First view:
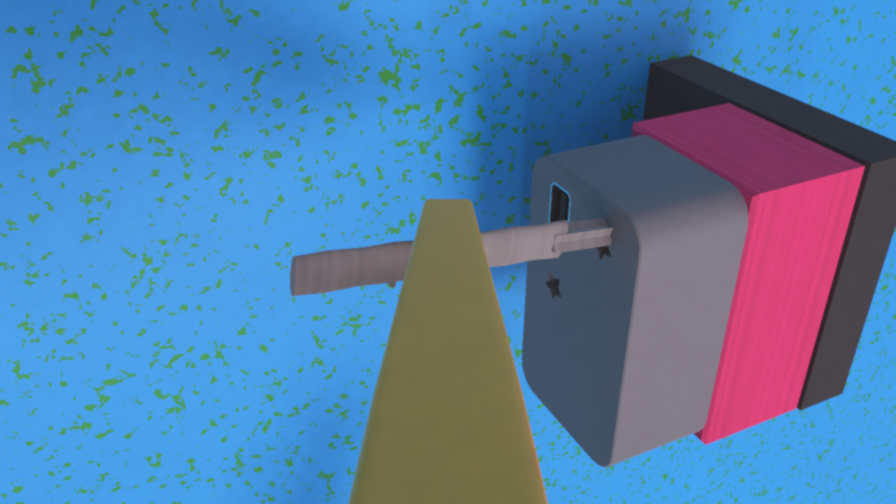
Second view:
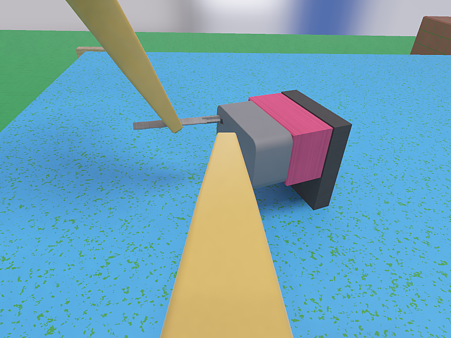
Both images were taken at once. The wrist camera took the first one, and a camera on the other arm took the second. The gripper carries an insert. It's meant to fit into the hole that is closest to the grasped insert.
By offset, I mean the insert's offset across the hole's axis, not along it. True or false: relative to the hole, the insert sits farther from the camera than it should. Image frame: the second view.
True
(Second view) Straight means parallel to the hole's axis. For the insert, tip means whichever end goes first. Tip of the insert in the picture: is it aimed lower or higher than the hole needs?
lower
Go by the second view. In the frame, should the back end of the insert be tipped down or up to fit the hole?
down
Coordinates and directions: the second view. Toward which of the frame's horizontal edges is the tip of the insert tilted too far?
Toward the bottom edge
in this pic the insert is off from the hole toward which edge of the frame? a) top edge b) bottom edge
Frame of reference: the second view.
a
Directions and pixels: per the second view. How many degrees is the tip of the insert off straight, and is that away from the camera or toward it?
6°, toward the camera
